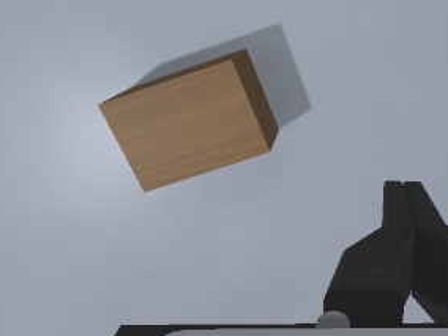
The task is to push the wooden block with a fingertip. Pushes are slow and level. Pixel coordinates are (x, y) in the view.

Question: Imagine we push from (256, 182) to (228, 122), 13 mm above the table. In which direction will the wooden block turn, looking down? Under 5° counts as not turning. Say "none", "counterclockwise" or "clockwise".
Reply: counterclockwise
